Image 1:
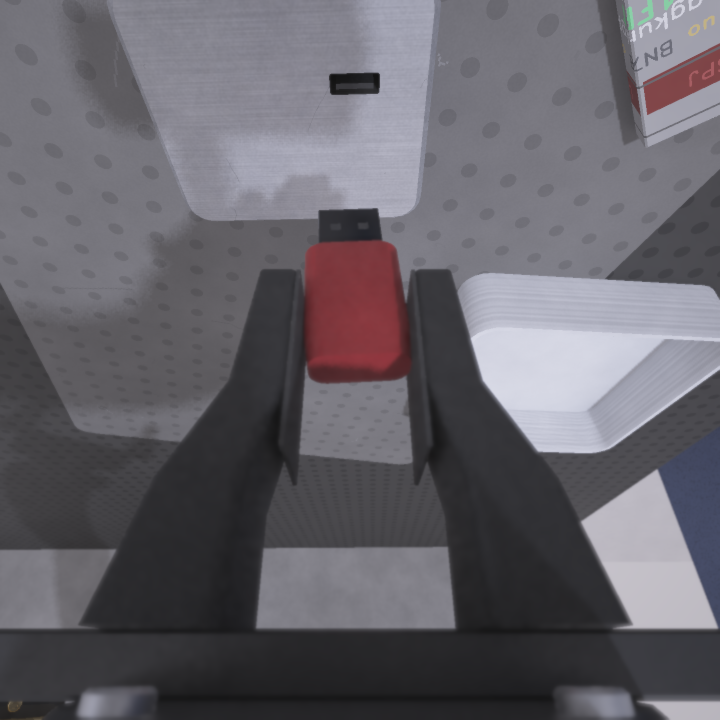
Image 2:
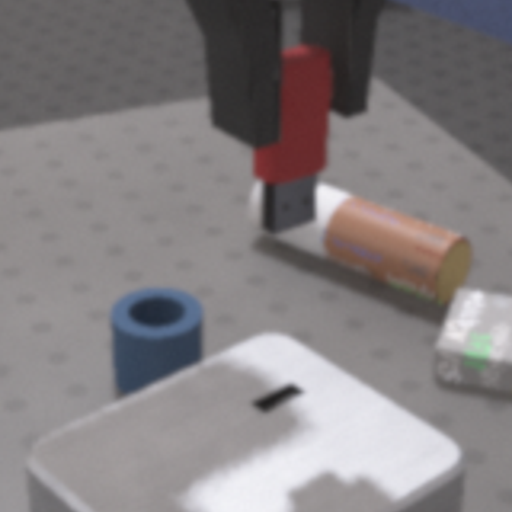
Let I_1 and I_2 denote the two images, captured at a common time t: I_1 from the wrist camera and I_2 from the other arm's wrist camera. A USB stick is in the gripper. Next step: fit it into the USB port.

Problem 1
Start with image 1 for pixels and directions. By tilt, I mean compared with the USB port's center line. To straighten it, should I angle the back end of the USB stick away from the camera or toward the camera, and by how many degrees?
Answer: Away from the camera, 3 degrees
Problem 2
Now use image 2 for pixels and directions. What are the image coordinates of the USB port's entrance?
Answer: x=278, y=397
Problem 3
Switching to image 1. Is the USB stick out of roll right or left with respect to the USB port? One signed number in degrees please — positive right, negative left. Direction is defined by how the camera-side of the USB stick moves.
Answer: 2
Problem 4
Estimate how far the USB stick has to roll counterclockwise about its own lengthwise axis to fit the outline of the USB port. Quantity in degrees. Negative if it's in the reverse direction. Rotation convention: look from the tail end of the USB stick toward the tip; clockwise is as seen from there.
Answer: 2
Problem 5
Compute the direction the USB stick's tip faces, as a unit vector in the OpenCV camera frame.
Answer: [-0.05, -0.79, 0.61]
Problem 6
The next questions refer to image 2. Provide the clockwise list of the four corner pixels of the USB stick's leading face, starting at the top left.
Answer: x=259, y=228, x=303, y=214, x=317, y=221, x=273, y=236
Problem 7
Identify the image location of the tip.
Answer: x=288, y=225
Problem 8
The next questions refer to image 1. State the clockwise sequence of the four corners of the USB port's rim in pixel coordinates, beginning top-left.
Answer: x=328, y=73, x=379, y=72, x=379, y=93, x=330, y=95
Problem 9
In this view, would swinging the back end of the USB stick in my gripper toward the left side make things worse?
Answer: No
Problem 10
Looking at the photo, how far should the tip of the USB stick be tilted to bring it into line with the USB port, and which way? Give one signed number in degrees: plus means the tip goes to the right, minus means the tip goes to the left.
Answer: 3°
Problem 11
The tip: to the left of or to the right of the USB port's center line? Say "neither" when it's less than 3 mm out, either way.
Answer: neither
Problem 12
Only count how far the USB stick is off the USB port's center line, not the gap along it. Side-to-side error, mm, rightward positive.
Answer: -1 mm
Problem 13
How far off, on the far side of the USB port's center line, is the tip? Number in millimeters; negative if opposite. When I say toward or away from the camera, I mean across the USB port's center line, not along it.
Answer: 4
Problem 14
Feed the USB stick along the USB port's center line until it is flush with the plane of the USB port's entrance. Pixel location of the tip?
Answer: x=350, y=98
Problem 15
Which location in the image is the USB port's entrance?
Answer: x=354, y=83
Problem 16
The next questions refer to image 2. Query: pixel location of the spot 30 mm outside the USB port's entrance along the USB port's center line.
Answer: x=280, y=284
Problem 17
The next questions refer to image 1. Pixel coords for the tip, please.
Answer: x=348, y=217
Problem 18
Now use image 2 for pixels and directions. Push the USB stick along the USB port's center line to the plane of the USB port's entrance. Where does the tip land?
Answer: x=284, y=407
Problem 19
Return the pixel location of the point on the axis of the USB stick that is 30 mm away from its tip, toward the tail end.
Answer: x=292, y=90
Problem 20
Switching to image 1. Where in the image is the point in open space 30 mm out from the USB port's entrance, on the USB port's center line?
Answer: x=354, y=152
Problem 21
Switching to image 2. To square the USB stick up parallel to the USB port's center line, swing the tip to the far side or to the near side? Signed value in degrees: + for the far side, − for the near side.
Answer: 4
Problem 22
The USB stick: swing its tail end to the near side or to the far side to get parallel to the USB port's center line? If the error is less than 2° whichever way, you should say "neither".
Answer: Near side
